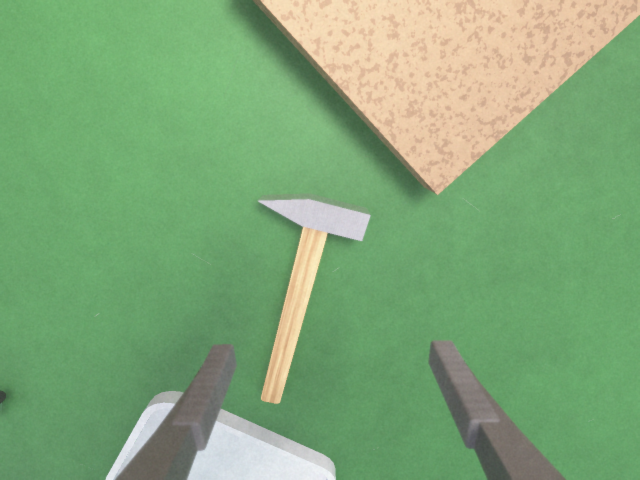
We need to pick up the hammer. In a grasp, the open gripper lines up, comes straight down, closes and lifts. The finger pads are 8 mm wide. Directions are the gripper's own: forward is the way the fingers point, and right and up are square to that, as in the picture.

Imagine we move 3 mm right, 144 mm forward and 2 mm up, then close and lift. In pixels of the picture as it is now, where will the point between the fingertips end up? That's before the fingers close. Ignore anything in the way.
(331, 227)

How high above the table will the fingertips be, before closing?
8 mm

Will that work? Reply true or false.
true
